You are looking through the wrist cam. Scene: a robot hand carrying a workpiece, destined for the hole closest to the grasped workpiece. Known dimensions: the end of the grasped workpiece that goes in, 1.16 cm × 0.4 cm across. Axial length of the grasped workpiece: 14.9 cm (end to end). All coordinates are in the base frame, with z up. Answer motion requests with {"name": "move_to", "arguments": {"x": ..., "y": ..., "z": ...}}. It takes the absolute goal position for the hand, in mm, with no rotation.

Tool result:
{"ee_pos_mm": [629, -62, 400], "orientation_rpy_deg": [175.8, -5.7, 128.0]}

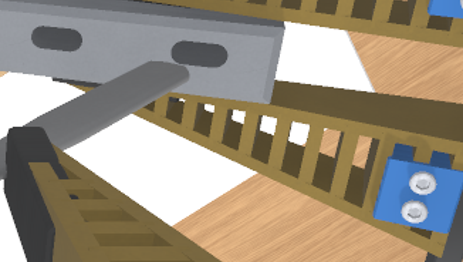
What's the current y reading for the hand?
-62
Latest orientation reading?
[175.8, -5.7, 128.0]
